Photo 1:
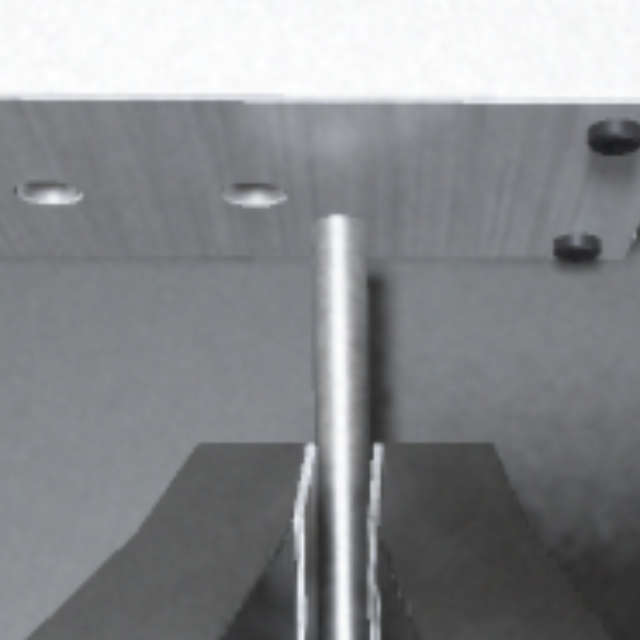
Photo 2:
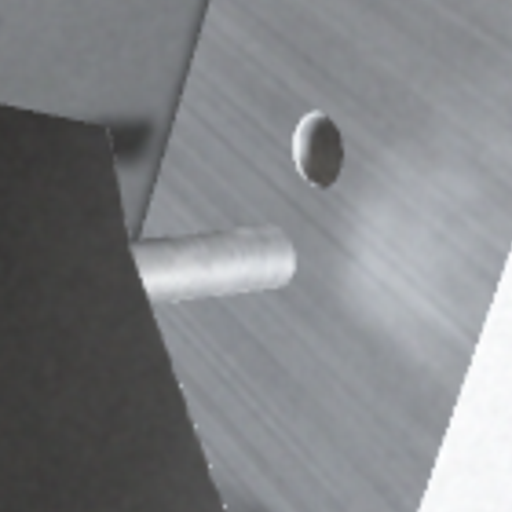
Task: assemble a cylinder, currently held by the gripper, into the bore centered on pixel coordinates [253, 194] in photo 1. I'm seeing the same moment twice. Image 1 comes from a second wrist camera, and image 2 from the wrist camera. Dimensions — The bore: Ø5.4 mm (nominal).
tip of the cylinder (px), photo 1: (339, 225)
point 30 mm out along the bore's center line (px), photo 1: (250, 539)
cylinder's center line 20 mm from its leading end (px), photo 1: (342, 458)
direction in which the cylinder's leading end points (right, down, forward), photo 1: [-0.02, -0.99, 0.13]
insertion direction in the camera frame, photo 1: [0.00, -0.99, 0.12]
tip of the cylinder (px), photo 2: (274, 256)
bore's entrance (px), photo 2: (318, 150)
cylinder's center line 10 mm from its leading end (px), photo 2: (168, 268)
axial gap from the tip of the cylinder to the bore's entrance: 0.004 m
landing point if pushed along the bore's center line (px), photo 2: (311, 253)
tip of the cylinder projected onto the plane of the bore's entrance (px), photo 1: (339, 184)
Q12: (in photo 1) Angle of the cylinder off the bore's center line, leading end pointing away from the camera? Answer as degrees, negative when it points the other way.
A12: +1
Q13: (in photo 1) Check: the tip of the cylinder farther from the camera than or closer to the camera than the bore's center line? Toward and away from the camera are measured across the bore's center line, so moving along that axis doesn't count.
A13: closer
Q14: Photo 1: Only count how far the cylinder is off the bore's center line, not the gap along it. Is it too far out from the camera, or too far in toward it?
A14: Too far in toward the camera, 3 mm.
